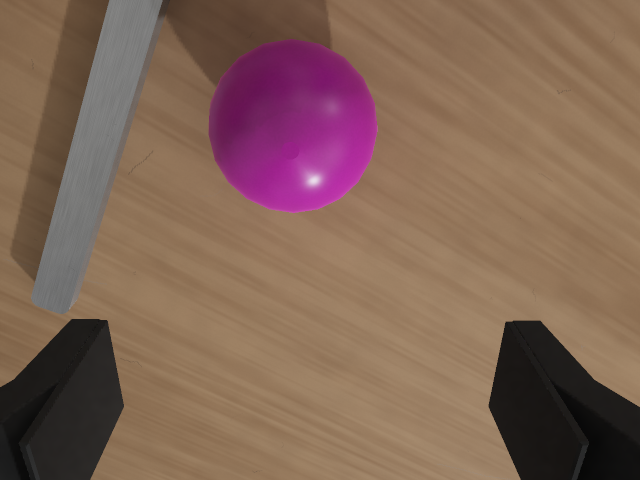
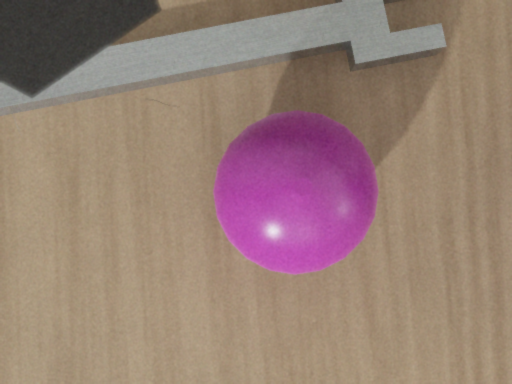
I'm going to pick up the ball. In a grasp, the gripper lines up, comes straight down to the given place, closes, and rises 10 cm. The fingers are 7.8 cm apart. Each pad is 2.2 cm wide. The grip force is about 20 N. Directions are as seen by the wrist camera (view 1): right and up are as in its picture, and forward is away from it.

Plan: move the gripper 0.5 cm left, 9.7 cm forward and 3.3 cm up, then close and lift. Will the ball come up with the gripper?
No.

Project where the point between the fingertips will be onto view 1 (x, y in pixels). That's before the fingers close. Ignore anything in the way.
(300, 220)

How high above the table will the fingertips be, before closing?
4.3 cm
